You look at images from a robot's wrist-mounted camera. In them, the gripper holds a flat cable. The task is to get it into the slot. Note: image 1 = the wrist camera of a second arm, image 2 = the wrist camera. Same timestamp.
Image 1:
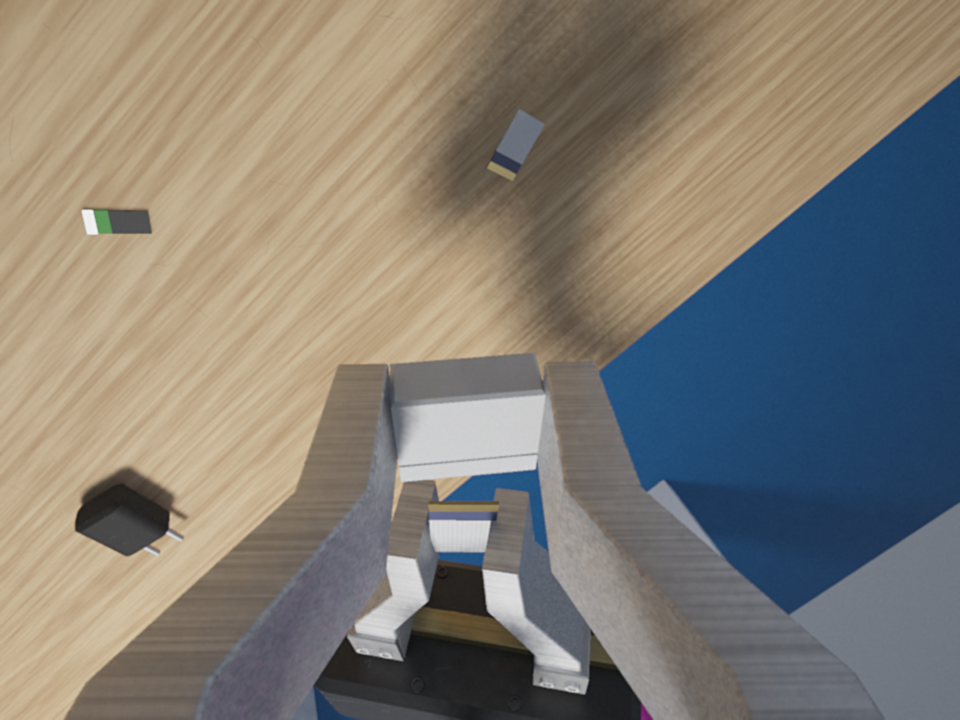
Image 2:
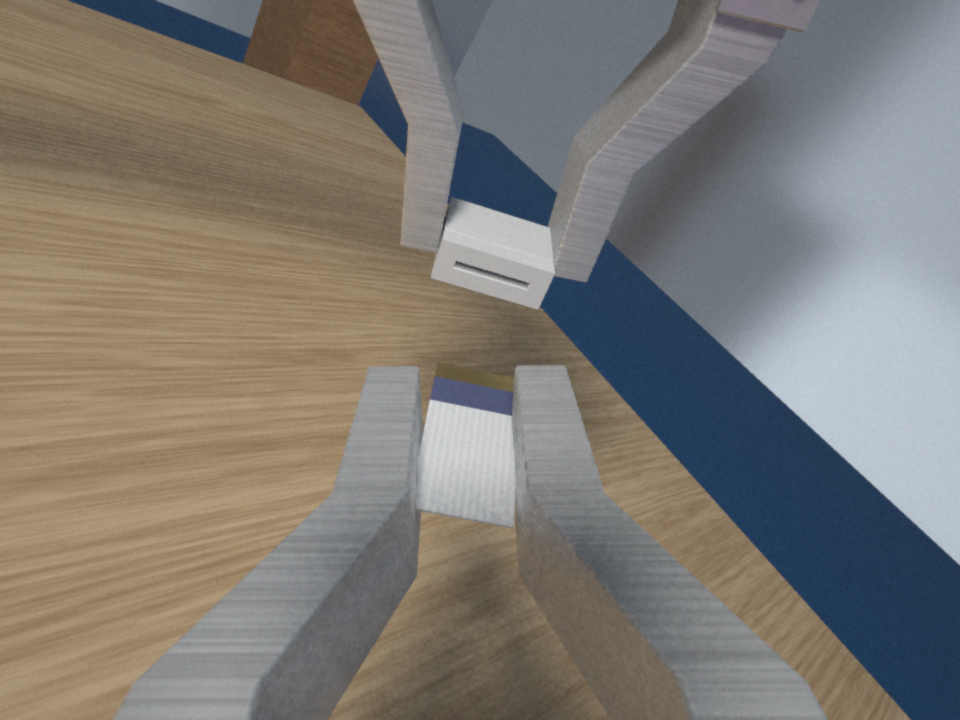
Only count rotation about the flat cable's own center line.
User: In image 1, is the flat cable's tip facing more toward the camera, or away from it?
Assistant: toward
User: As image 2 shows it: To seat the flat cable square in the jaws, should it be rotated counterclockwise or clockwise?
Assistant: counterclockwise
